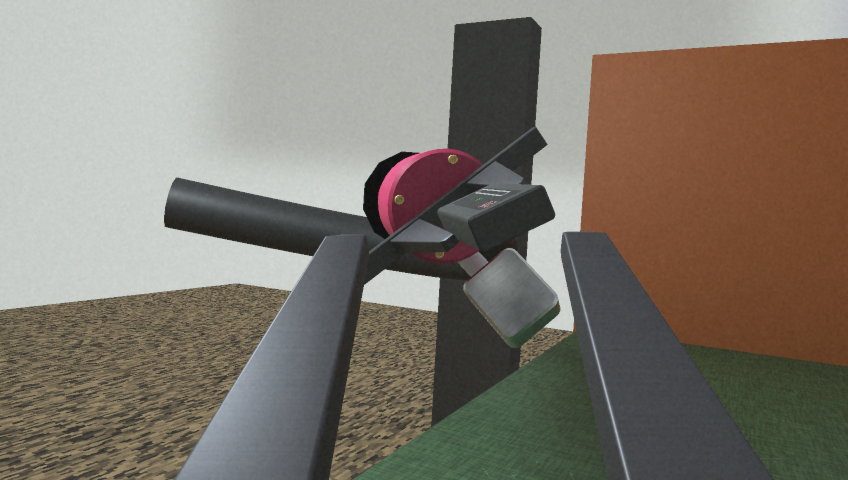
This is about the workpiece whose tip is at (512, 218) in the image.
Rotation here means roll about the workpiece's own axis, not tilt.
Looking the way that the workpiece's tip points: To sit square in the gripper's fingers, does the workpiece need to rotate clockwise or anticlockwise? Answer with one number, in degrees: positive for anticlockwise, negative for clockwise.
-12
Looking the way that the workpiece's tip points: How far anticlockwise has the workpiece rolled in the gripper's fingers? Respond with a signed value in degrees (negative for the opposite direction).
12
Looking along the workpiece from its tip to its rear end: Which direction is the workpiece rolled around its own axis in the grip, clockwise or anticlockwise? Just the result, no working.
Clockwise
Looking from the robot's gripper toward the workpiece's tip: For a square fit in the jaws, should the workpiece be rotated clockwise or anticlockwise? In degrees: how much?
12° clockwise
